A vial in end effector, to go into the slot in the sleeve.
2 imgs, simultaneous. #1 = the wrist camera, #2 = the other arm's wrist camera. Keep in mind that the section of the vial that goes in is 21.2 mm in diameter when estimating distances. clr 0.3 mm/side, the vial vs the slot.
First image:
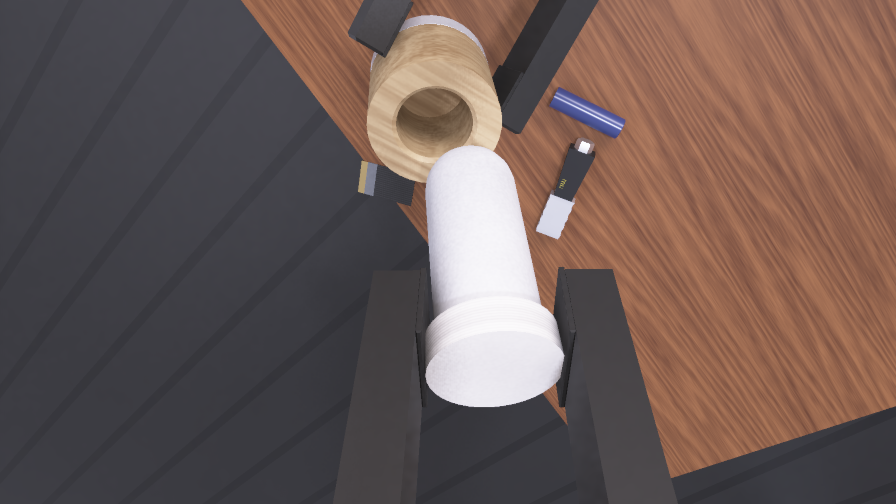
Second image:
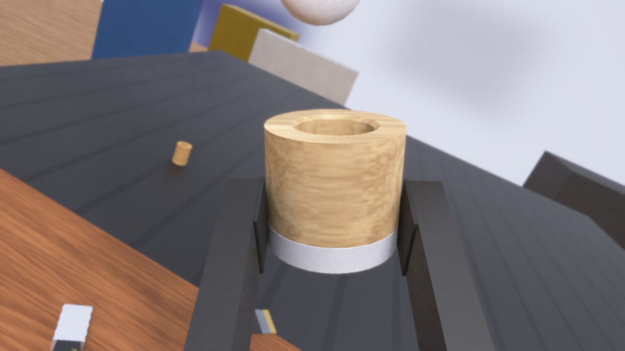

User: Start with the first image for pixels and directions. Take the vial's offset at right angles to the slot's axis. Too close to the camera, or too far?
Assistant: Too close.

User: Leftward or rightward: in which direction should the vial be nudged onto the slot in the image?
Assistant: Leftward

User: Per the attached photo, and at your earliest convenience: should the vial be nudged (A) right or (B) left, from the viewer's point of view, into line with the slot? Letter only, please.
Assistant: B

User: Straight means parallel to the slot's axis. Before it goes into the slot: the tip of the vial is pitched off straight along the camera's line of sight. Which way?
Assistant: Toward the lens

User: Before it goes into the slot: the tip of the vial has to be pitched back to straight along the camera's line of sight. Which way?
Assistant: Away from the lens

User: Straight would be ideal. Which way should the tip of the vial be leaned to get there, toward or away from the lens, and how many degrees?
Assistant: Away from the lens, 7°
